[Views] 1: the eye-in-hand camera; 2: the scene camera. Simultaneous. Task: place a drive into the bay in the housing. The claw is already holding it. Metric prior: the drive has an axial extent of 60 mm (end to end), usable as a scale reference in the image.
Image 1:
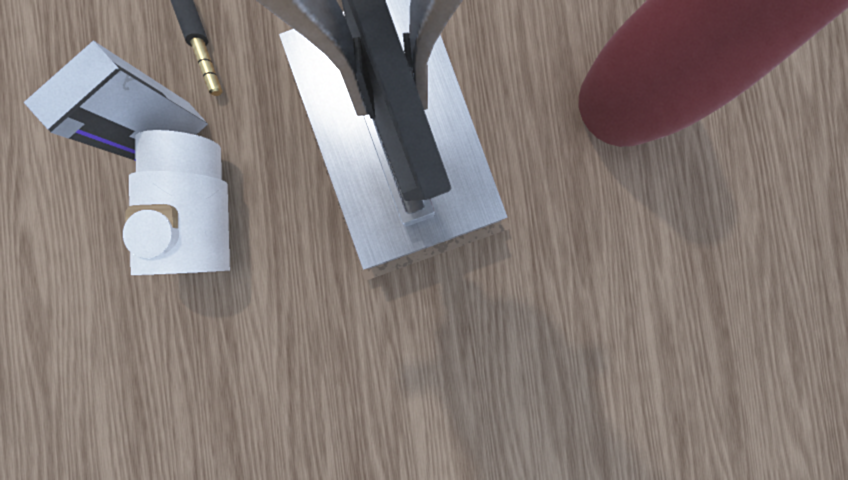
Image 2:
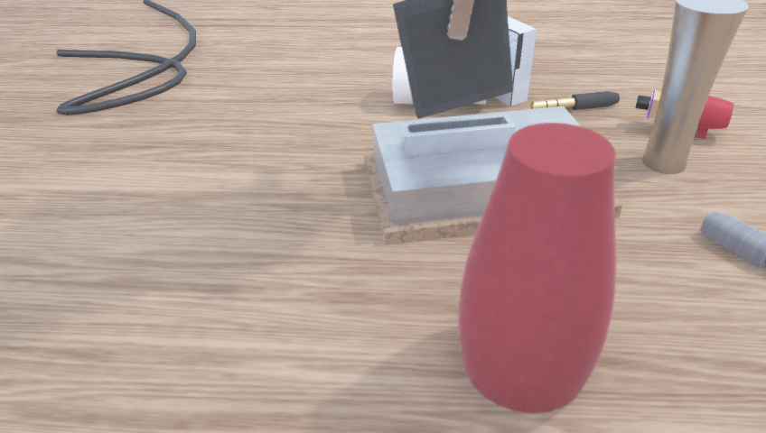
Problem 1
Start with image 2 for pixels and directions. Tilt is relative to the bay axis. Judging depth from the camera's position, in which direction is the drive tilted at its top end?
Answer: Toward the camera's position
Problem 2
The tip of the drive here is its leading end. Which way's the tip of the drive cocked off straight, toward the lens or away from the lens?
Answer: Away
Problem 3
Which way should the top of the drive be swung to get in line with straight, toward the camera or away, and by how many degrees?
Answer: Away from the camera, 7°
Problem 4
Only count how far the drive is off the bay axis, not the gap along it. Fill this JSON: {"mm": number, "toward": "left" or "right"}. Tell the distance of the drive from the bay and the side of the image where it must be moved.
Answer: {"mm": 2.6, "toward": "left"}
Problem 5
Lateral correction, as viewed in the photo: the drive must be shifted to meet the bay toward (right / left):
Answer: Left
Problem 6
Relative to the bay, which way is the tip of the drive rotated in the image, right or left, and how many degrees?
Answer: Right, 10 degrees
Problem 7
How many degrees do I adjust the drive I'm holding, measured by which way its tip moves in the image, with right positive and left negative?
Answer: -10°
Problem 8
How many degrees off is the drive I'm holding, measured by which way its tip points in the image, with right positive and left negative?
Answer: 10°
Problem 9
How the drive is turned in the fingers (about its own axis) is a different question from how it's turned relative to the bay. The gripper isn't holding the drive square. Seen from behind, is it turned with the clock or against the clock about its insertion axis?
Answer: It's turned against the clock.
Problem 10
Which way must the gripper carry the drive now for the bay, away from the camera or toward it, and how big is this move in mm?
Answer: Toward the camera, 0.9 mm.
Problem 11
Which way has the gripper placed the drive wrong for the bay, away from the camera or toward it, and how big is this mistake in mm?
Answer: Away from the camera, 0.9 mm.
